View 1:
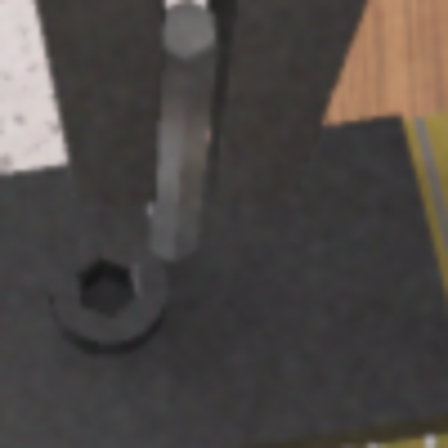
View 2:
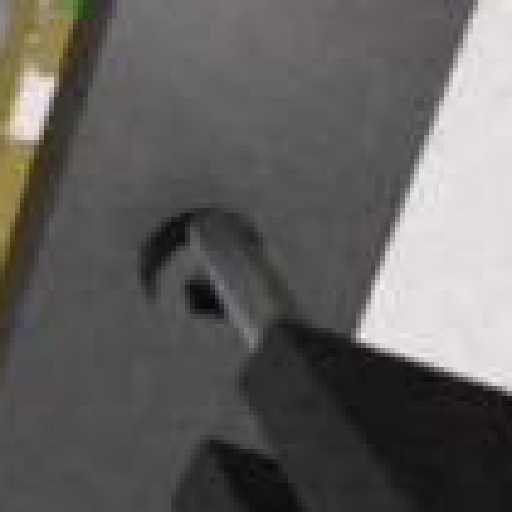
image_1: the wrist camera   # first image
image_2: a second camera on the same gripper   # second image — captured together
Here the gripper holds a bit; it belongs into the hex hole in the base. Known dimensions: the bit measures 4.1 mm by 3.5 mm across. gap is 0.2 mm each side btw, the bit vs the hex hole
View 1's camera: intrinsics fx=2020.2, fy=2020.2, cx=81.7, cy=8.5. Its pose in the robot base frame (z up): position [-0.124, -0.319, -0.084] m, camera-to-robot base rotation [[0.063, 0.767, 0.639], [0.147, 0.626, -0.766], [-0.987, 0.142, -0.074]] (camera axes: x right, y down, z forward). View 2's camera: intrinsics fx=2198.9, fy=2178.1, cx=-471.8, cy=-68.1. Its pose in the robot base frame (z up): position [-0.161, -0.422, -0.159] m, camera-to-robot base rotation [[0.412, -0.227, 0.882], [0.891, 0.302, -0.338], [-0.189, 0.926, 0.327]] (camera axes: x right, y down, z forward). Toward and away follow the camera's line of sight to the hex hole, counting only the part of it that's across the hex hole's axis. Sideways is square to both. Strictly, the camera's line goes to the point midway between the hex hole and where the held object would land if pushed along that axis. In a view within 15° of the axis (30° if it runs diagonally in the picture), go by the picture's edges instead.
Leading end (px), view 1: [172, 238]
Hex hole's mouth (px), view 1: [108, 285]
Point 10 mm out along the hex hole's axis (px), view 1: [111, 243]
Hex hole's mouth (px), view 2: [218, 290]
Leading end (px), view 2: [214, 229]
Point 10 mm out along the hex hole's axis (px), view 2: [264, 363]
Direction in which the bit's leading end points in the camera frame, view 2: [0.00, -0.36, 0.93]
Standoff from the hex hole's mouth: 1.6 mm
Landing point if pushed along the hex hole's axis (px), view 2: [207, 218]
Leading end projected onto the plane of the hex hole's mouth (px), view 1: [171, 245]

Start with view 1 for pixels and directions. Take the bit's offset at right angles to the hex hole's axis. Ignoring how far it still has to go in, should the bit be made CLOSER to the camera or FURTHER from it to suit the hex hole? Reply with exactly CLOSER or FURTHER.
CLOSER

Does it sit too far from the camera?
Yes.

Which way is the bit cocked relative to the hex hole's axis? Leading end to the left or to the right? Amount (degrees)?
Right, 1 degree

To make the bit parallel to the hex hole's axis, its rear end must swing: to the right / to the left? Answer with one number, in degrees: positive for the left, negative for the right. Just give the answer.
-1

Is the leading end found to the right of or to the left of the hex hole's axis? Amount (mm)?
Right, 4.5 mm

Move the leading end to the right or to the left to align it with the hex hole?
Left

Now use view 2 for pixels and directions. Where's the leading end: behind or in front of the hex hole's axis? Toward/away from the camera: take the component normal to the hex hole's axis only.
In front

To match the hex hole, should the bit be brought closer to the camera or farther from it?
Farther
